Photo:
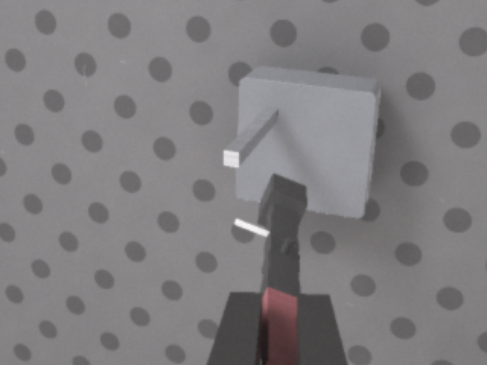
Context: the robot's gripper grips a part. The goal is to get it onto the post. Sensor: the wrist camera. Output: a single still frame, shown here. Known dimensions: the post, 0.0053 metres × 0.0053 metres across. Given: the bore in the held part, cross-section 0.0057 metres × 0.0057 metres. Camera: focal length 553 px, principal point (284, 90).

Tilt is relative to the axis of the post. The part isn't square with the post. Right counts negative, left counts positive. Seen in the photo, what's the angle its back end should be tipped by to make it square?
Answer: 13°
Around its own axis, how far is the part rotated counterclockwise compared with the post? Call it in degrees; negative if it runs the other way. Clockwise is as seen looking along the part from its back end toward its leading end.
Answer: -19
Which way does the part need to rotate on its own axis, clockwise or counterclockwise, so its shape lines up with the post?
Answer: counterclockwise
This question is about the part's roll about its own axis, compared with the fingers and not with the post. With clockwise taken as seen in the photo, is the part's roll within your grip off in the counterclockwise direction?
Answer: No
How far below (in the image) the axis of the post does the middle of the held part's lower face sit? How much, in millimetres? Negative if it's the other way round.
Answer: 7.4
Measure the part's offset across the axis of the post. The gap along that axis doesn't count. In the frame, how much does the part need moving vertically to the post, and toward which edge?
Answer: 7.4 mm, toward the top edge
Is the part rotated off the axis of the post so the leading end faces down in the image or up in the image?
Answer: down
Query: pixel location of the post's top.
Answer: (231, 158)
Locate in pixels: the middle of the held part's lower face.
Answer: (282, 195)
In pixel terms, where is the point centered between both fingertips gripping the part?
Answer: (279, 319)
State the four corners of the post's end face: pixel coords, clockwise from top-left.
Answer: (223, 150), (239, 152), (238, 167), (223, 165)
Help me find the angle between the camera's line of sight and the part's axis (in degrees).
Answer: 24 degrees
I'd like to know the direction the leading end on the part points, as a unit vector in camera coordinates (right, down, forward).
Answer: [0.01, -0.23, 0.97]
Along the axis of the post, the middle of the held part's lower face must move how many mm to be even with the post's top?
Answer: 7.3 mm
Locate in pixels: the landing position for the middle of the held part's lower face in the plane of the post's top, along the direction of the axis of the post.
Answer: (288, 185)
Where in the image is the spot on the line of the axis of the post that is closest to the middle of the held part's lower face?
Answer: (223, 167)
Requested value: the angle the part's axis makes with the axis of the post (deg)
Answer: 13 degrees
